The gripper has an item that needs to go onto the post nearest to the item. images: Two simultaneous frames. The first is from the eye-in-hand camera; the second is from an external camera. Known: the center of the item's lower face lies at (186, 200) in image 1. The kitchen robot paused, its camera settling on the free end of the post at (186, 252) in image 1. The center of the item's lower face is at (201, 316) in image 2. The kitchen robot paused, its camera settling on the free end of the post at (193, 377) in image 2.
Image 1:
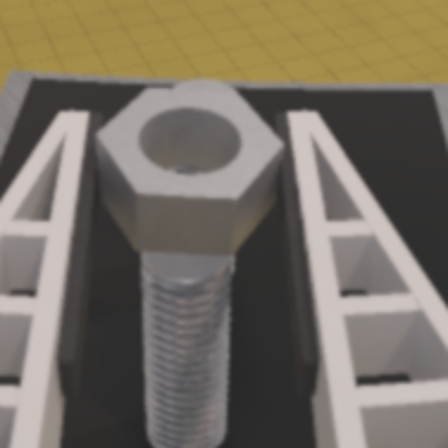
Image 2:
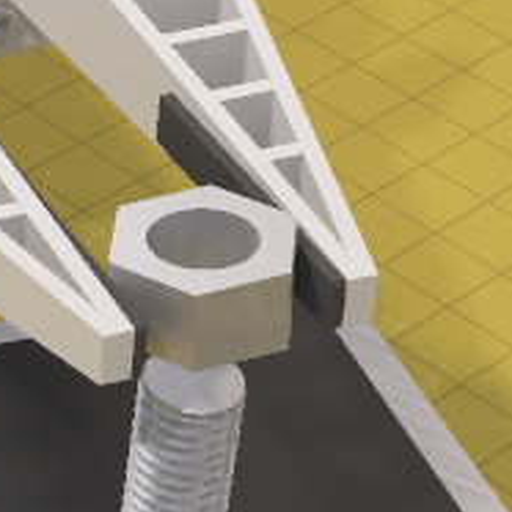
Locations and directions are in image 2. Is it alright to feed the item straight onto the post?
No. Tilt the item's tail end 5.7° right and 4.4° towards the camera, pivoting on its bottom. Then guide it straight on.
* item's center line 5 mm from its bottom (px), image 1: (188, 165)
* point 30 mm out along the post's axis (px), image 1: (186, 9)
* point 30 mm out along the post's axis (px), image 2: (230, 116)
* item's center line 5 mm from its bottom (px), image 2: (202, 271)
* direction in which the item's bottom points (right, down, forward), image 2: [0.07, 0.85, 0.52]
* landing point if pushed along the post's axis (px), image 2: (192, 377)
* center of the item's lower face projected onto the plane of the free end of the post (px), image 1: (186, 252)
